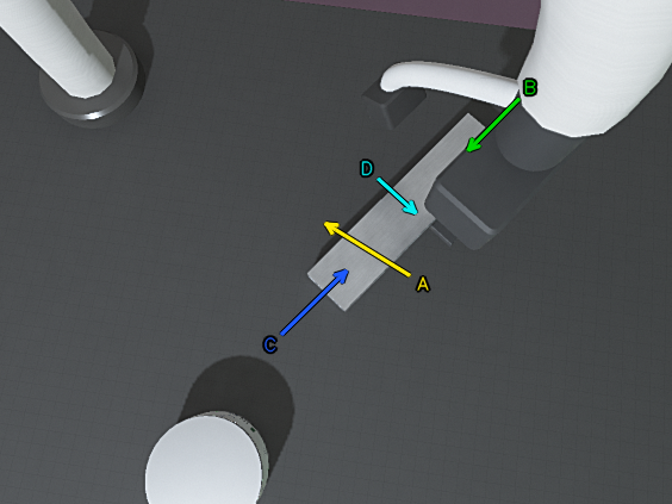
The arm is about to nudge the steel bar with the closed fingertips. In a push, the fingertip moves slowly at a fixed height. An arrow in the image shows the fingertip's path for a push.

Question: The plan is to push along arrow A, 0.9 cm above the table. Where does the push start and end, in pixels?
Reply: From (408, 274) to (326, 224)

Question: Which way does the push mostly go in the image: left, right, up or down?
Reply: left

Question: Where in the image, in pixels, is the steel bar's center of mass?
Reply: (407, 210)

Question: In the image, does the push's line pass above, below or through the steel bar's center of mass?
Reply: Below it

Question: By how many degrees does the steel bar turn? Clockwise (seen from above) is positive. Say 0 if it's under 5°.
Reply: 36
